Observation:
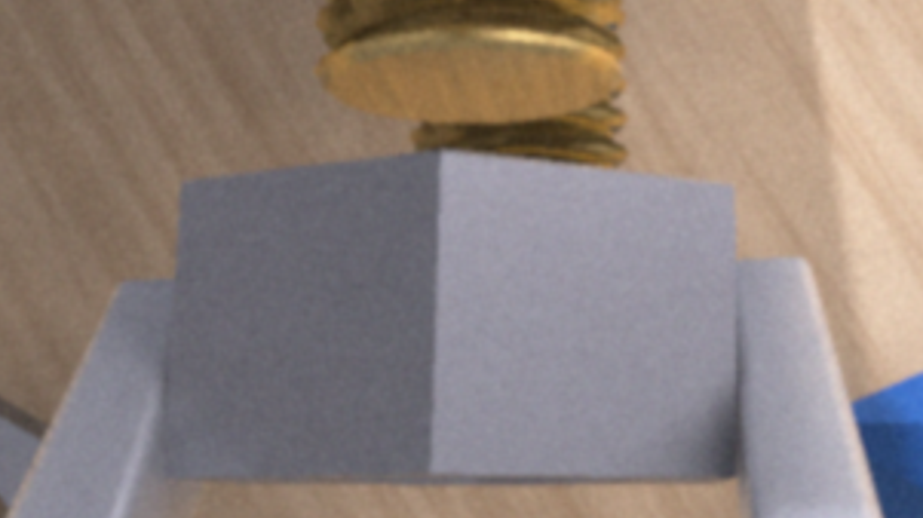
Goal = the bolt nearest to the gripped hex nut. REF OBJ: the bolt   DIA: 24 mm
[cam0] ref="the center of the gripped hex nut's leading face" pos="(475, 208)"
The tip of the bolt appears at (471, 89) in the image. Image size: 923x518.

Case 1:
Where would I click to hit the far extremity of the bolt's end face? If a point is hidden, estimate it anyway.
(472, 123)
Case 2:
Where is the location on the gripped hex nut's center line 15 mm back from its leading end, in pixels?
(469, 407)
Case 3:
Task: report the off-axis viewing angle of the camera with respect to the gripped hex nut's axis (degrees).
80.2
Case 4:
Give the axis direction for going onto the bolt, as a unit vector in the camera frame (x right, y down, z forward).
[-0.04, -0.98, 0.22]
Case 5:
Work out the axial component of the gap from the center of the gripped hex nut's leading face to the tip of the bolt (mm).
9.3
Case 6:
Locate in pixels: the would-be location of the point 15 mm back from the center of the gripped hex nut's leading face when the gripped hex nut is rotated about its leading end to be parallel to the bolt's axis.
(477, 406)
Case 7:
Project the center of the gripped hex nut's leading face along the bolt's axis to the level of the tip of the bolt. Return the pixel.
(473, 89)
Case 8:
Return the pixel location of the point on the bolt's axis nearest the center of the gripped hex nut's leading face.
(473, 208)
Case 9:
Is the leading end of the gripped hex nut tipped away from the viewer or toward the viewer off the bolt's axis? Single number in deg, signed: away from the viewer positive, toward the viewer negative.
-1.4
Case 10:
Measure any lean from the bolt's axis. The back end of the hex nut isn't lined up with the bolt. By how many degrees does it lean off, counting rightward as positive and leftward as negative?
-2.1°
